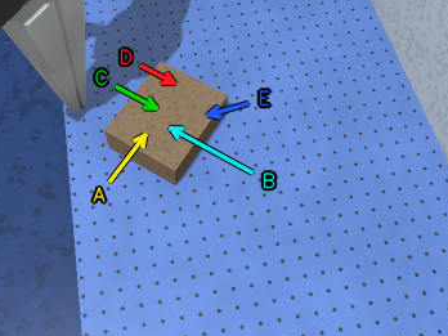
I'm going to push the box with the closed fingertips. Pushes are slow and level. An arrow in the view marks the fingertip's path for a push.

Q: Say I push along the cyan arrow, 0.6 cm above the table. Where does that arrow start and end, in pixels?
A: From (252, 172) to (171, 128)

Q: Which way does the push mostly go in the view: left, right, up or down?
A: left

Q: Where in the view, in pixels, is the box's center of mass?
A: (167, 121)

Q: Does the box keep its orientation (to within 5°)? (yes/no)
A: yes
